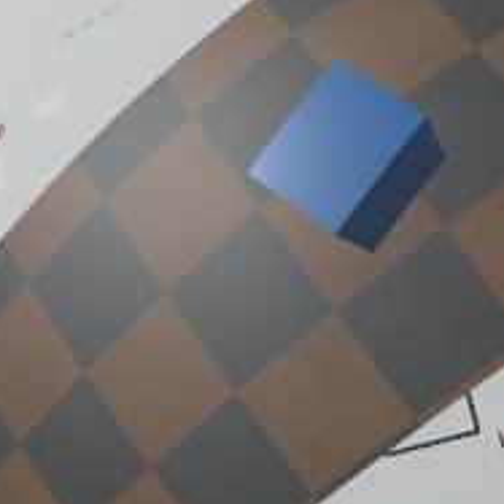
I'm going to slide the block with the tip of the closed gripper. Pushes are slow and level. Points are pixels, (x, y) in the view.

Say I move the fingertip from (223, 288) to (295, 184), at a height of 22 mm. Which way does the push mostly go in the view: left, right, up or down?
up

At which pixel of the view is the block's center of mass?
(355, 163)

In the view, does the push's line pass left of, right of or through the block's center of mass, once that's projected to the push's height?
Left of it

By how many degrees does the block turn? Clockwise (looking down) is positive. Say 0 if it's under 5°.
13
